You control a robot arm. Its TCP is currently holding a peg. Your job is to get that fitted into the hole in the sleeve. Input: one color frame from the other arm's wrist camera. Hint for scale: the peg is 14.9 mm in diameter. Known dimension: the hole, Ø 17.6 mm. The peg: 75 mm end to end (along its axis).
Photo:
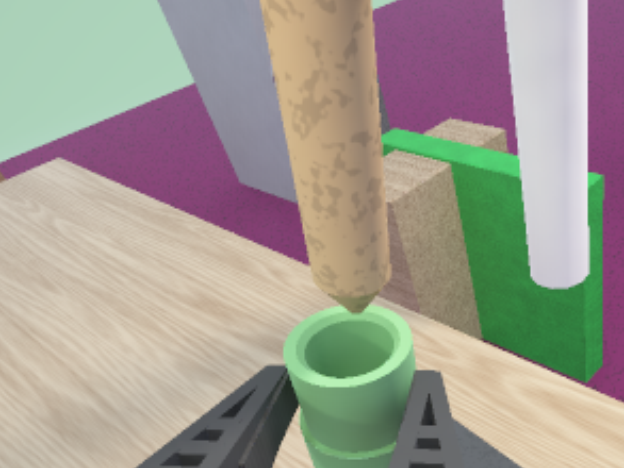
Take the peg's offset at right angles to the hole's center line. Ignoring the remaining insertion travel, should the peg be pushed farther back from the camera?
No.

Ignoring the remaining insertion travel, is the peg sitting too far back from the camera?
Yes.

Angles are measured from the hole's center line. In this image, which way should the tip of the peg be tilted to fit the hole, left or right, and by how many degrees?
Right, 4 degrees

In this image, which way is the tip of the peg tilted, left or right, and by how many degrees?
Left, 4 degrees

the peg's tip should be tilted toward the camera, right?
yes

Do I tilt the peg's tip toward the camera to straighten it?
Yes.

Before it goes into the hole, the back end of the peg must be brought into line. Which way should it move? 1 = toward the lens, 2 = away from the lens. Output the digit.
2

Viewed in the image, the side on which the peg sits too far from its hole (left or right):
Right

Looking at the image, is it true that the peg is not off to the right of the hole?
No
